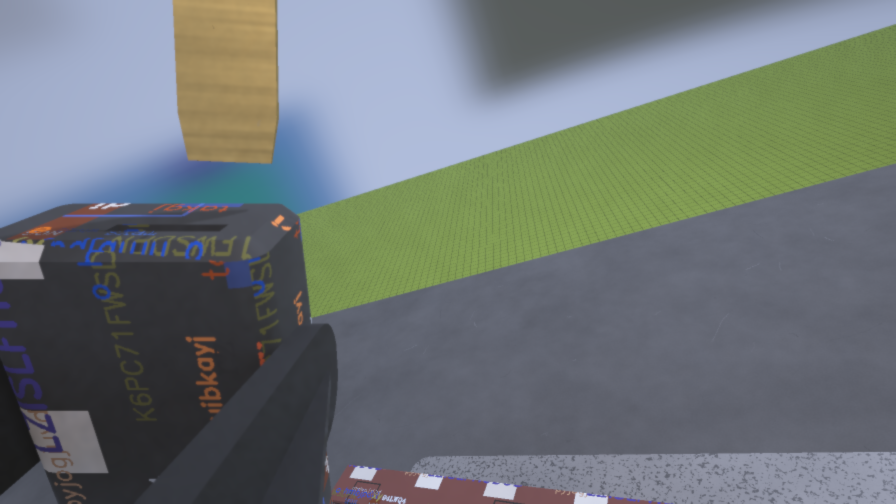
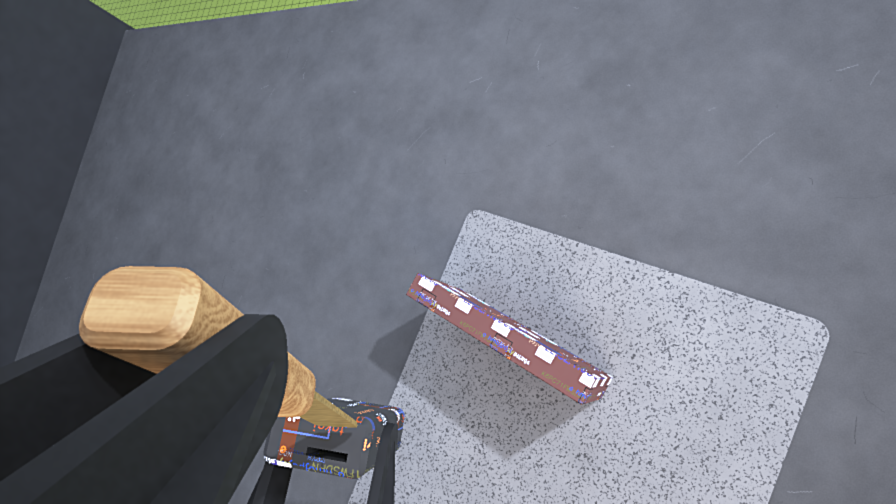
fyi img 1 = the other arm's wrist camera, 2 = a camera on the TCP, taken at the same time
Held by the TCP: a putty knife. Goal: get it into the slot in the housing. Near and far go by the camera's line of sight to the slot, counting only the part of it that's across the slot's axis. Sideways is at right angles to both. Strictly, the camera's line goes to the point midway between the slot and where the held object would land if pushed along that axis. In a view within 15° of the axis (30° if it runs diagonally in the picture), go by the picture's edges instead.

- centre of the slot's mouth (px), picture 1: [167, 227]
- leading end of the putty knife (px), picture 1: [230, 162]
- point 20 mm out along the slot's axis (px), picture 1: [138, 95]
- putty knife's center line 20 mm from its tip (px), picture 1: [227, 43]
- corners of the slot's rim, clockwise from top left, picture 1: [103, 231], [117, 224], [228, 224], [219, 231]
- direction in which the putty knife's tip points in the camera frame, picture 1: [-0.04, 0.99, 0.15]
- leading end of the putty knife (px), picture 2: [340, 425]
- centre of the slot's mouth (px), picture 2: [326, 454]
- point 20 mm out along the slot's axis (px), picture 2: [309, 462]
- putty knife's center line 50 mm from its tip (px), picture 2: [306, 405]
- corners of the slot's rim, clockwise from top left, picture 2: [307, 446], [347, 453], [346, 462], [305, 455]
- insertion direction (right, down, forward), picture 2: [0.10, 0.25, 0.96]
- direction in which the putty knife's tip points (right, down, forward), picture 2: [0.02, 0.45, 0.89]
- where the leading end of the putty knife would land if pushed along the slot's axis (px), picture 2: [346, 424]
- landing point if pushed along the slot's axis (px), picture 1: [237, 204]

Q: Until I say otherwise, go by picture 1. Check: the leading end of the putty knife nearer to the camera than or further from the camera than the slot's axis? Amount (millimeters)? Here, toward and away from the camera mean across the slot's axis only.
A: further, 9.0 mm

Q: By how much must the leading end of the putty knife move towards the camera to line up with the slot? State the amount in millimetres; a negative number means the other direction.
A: 9.0

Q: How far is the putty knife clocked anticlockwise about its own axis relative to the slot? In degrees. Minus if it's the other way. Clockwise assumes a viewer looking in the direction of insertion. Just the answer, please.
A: 7.1

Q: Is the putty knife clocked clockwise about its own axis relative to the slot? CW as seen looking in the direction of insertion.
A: no

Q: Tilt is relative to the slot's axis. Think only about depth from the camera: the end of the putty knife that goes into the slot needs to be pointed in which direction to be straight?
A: Away from the camera

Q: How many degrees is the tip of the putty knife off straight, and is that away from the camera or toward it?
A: 10.3°, toward the camera

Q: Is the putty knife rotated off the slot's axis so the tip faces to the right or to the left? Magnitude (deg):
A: left, 7.8°

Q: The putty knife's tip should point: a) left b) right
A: b
